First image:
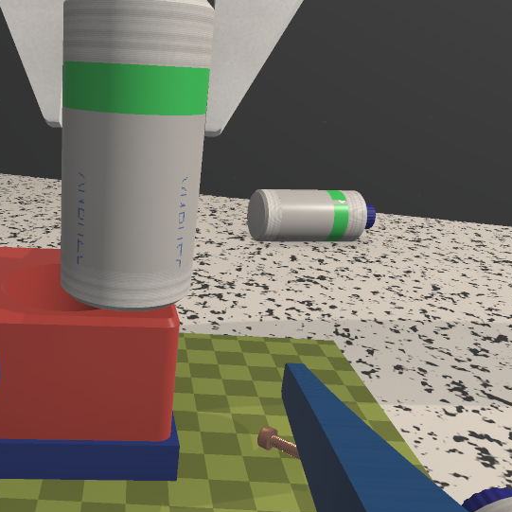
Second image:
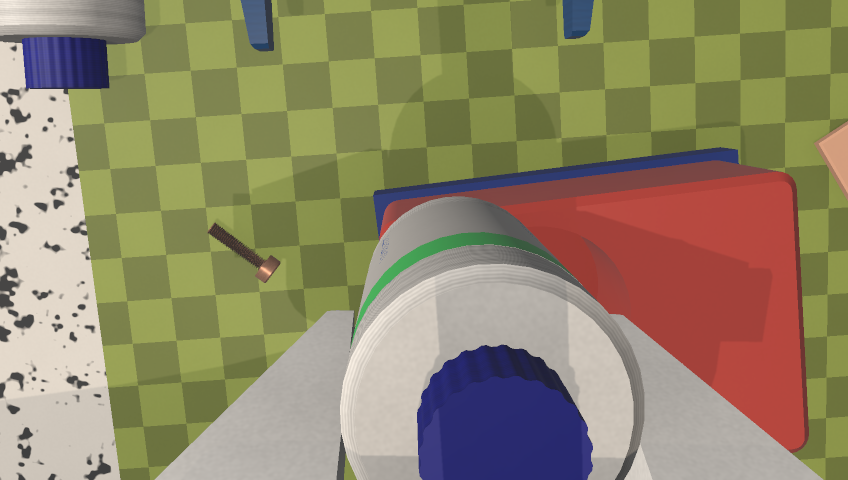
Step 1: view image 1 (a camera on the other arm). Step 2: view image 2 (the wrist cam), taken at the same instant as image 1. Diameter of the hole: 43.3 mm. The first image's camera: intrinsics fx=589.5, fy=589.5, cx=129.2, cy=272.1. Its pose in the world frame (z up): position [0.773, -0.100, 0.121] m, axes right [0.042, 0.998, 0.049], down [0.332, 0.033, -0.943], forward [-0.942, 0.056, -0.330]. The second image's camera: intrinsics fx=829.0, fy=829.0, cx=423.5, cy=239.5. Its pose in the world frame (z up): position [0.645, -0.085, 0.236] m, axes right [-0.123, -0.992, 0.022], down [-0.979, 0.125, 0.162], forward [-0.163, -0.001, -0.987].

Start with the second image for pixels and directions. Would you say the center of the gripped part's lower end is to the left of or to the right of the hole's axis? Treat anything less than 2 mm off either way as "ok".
left

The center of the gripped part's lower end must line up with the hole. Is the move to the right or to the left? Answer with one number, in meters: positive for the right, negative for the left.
+0.0188

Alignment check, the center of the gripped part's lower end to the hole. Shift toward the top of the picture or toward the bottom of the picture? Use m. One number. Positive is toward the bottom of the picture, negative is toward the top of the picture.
+0.0095

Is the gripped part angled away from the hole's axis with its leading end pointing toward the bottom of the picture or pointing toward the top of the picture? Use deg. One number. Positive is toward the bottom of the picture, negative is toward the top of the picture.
0

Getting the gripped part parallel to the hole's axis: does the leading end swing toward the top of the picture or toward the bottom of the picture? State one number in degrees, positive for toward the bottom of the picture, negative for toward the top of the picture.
0
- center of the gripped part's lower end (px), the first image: (125, 288)
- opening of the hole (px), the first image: (69, 285)
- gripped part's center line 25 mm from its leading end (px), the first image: (129, 208)
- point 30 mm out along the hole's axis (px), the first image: (70, 193)
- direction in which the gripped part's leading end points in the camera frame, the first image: [-0.05, 0.94, 0.33]
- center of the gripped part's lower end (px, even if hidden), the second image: (456, 283)
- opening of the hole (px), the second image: (537, 319)
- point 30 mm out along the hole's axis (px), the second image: (561, 359)
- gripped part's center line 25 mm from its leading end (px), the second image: (464, 311)
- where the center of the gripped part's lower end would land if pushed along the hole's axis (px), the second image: (455, 279)
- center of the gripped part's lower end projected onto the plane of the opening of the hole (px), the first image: (124, 300)

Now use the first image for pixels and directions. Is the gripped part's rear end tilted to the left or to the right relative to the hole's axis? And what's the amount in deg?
0°
